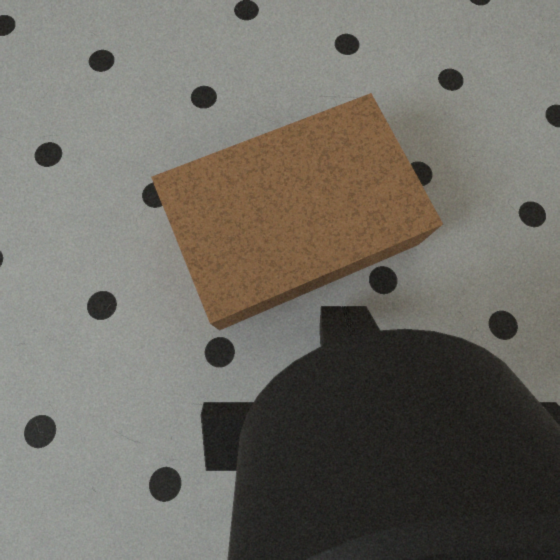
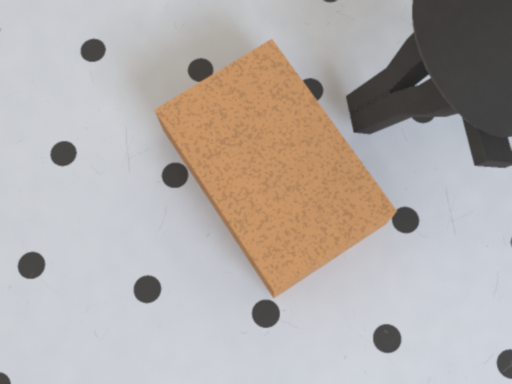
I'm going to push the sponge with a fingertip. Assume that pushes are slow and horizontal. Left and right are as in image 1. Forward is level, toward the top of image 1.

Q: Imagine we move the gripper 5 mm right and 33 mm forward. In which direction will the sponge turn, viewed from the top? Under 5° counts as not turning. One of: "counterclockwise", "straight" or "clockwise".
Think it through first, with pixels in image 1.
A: The push goes from (342, 318) to (351, 244).
In image 1, it goes mostly up.
The center of mass is at (294, 213).
The push's line passes right of the center of mass.
Pushing up, right of the center of mass, turns it counterclockwise.
Answer: counterclockwise

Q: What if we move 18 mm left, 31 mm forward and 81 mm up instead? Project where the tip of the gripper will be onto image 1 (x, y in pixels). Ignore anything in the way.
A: (321, 149)

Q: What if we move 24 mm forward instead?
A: (340, 263)

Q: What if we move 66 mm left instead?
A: (186, 317)
